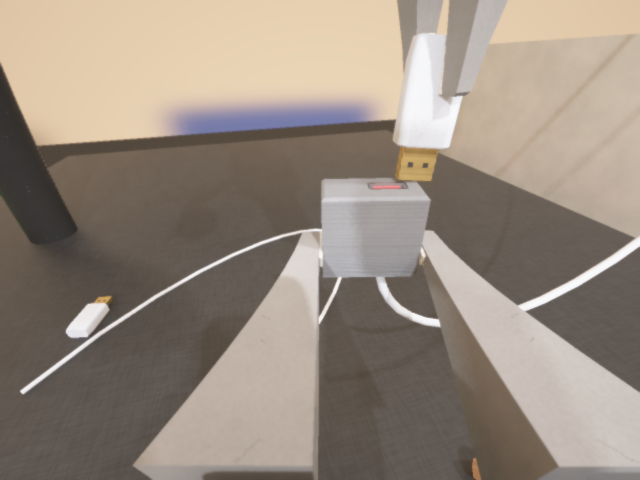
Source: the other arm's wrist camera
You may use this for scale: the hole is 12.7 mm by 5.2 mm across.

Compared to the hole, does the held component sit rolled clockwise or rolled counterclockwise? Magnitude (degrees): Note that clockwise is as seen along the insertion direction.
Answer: 1 degree counterclockwise

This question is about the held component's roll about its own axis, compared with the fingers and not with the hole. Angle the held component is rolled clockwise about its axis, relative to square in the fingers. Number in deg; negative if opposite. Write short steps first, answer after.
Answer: Across its lower end, its midline runs from (396, 178) to (428, 179)
Square in the fingers, that would run from (398, 179) to (426, 178)
So it's rolled about 16° clockwise
Final answer: 16

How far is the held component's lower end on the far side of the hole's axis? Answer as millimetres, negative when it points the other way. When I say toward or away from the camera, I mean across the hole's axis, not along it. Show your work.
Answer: Lower end at (412, 179), hole at (387, 185)
Gap along the axis ≈ 0.7 mm
Pushed straight in, it lands at (412, 180)
Its miss has a component of 6.7 px away from the camera
Scale that way ≈ 0.99 px/mm
Offset = 6.7 / 0.99 = 6.8 mm
Final answer: 6.8

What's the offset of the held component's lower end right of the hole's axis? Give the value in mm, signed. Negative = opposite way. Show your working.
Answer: Lower end at (412, 179), hole at (387, 185)
Gap along the axis ≈ 0.7 mm
Pushed straight in, it lands at (412, 180)
Its miss has a component of 24.1 px right
Scale that way ≈ 2.87 px/mm
Offset = 24.1 / 2.87 = 8.4 mm
Final answer: 8.4

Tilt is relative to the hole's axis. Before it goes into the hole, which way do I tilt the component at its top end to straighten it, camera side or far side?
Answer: Camera side

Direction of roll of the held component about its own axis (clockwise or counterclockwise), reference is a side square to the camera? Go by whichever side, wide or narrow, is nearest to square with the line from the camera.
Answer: Counterclockwise

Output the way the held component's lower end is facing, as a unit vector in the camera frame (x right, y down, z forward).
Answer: [-0.05, 0.87, 0.49]

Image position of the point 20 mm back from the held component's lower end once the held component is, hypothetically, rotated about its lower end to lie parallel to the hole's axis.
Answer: (421, 120)
